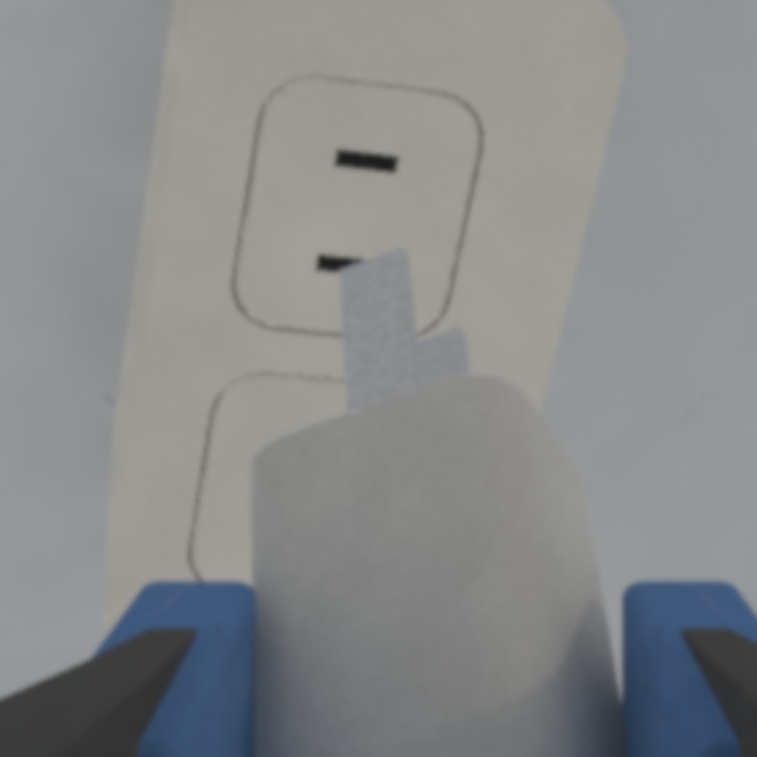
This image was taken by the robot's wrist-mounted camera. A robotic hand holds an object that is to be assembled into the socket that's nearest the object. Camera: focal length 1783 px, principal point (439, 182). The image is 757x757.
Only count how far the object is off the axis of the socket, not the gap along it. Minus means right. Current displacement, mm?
-2.5 mm
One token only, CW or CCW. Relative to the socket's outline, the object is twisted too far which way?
CCW
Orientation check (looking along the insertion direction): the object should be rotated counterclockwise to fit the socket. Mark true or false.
False
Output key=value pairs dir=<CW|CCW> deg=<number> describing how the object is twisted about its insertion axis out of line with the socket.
dir=CCW deg=38
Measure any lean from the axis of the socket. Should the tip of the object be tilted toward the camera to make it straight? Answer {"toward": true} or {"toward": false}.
{"toward": false}
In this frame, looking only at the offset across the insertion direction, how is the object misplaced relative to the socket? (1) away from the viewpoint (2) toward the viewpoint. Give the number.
2
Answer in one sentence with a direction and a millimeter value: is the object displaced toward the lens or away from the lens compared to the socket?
It is displaced 5.4 mm toward the lens.
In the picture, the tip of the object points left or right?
right
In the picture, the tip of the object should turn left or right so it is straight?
left
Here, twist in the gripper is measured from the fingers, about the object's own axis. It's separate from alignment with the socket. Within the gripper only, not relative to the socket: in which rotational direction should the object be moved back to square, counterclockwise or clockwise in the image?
Clockwise
